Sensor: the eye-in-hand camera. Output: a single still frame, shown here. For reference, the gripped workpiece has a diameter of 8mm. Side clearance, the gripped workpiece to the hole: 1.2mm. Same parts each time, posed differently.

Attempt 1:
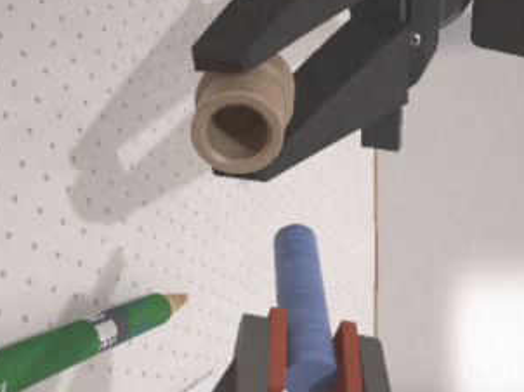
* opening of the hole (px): x=236, y=134

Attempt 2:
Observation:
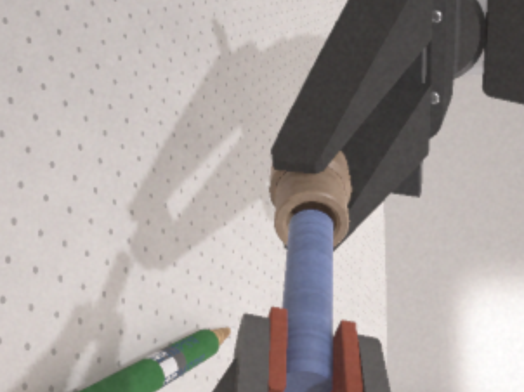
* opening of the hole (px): x=311, y=224

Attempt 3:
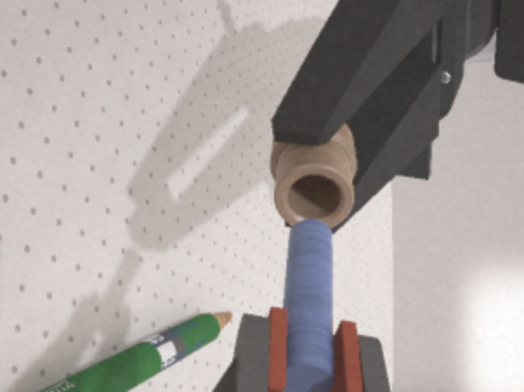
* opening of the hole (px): x=313, y=199

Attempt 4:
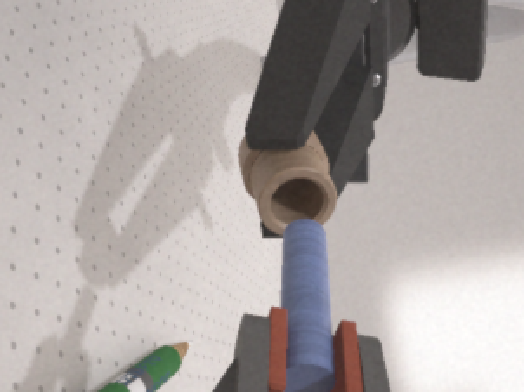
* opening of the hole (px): x=298, y=204

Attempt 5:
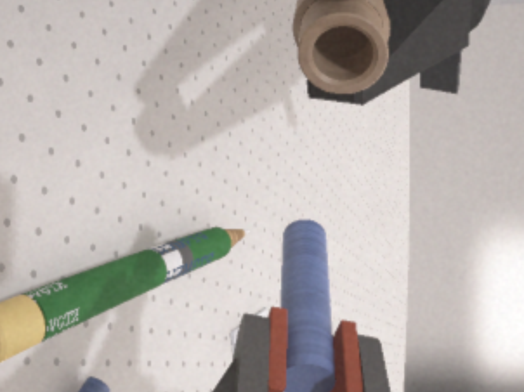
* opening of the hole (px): x=343, y=55

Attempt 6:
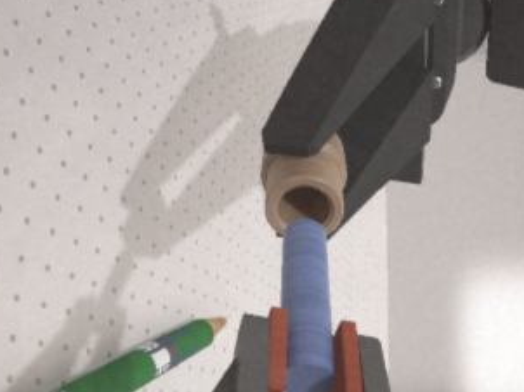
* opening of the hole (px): x=304, y=210

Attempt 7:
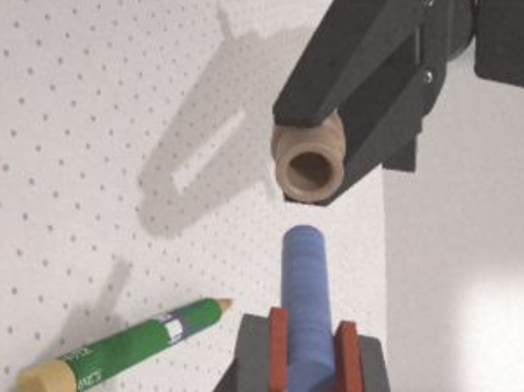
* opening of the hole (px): x=309, y=173

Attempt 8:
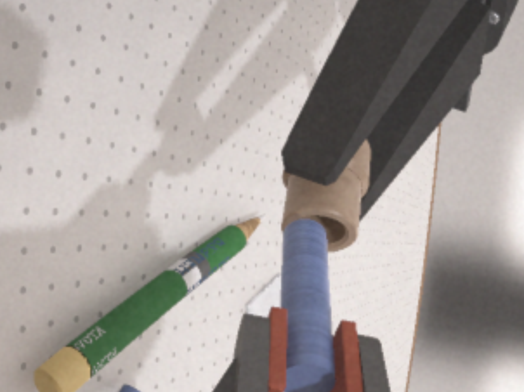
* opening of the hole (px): x=319, y=233
